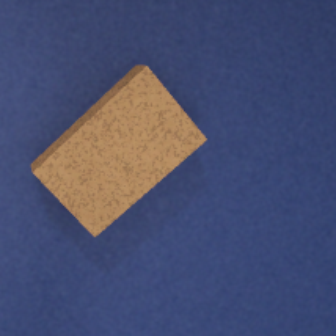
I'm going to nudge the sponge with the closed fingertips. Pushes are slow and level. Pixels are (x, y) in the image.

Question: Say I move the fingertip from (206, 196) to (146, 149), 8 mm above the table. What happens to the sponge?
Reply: It slides, and turns counterclockwise by about 15° (seen from above).
